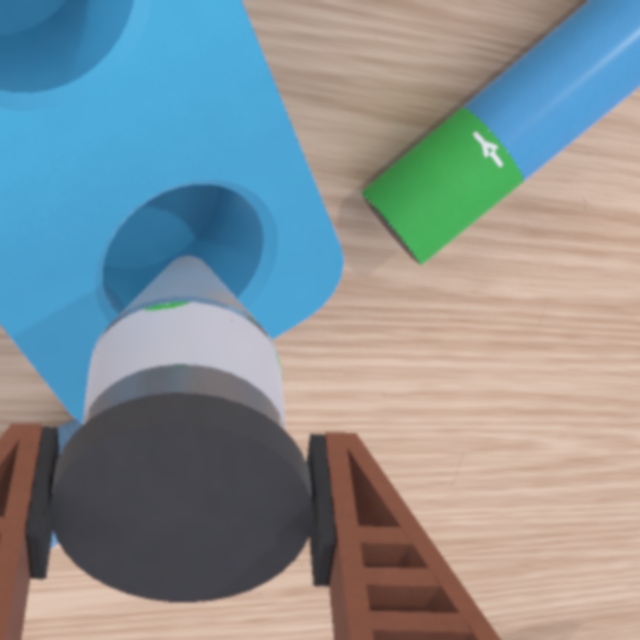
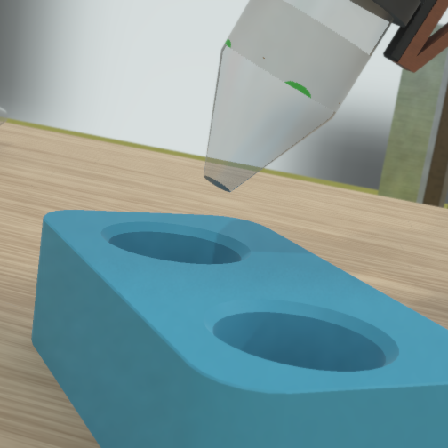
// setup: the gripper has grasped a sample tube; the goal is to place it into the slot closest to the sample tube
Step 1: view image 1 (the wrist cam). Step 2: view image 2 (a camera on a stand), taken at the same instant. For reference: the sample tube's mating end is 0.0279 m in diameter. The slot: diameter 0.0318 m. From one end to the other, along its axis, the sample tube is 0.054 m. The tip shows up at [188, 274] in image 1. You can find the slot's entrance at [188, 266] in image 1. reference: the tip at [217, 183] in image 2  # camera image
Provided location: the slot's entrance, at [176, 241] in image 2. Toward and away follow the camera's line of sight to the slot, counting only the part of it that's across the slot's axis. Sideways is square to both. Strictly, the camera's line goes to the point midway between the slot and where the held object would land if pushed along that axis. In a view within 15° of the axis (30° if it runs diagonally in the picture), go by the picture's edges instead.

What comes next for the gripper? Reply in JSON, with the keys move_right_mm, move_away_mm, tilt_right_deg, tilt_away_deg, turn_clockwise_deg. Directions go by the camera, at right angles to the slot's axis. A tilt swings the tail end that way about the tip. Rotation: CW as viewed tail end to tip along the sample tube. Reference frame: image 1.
{"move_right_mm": 0.8, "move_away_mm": 13.6, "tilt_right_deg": 19, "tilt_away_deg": 11, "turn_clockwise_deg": 0}
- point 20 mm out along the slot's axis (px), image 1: [231, 330]
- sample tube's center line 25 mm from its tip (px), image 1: [185, 372]
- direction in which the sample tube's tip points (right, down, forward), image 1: [0.01, -0.66, 0.75]
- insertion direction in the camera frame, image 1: [-0.37, -0.63, 0.69]
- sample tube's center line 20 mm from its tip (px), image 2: [264, 104]
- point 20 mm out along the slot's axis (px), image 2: [187, 158]
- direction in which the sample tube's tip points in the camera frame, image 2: [-0.51, 0.83, 0.24]
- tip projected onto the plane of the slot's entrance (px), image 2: [206, 258]
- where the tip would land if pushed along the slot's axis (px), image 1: [151, 219]
